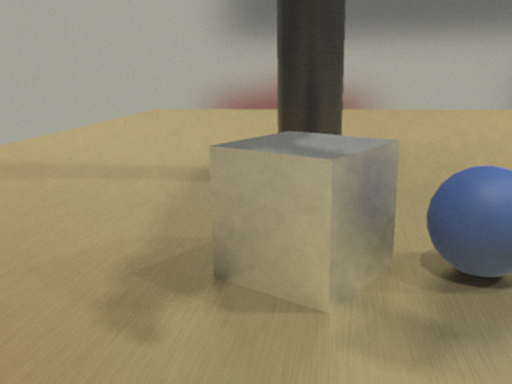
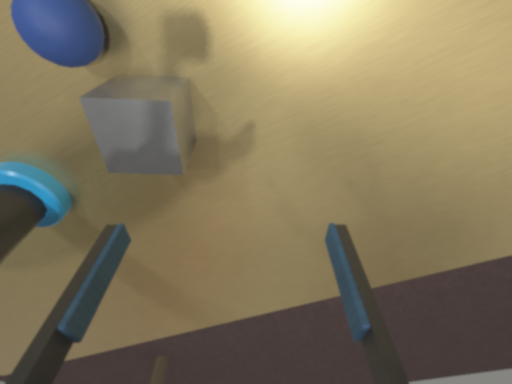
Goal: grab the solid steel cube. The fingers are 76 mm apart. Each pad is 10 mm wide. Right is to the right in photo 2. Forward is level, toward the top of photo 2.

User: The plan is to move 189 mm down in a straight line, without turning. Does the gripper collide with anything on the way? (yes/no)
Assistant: yes
